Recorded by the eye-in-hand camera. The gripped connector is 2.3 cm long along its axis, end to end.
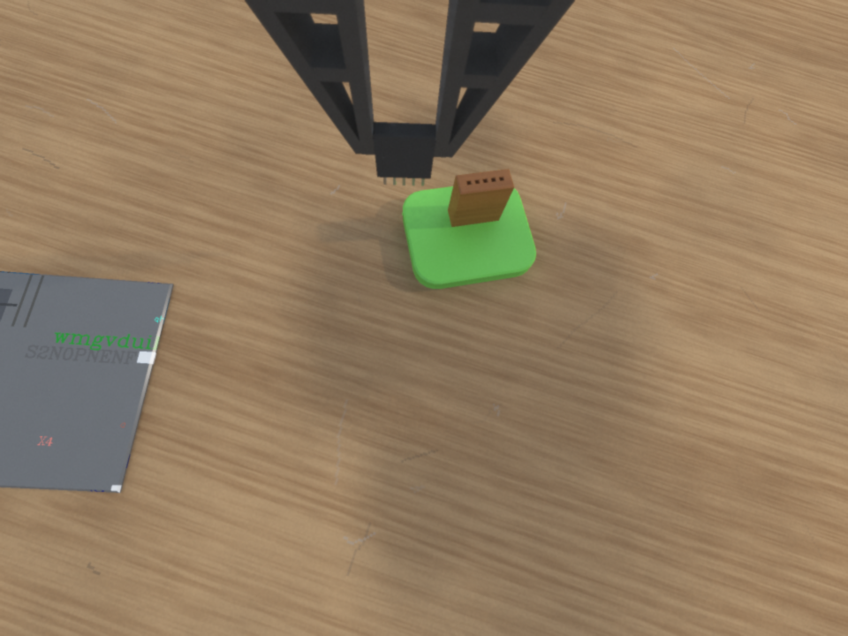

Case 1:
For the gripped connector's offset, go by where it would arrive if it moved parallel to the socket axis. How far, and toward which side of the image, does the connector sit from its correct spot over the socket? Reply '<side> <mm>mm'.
left 23mm

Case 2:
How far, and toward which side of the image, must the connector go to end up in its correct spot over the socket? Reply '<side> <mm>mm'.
right 23mm

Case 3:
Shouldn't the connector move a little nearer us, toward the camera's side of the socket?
No

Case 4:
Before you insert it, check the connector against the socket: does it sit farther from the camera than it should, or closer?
Closer

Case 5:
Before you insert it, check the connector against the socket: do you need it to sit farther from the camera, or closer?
Farther

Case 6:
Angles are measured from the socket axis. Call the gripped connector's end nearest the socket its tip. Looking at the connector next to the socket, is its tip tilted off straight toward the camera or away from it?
Its tip is tilted off away from the camera.

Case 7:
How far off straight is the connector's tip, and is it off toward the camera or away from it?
6°, away from the camera

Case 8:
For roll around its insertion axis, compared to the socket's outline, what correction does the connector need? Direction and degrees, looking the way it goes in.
Counterclockwise 11°
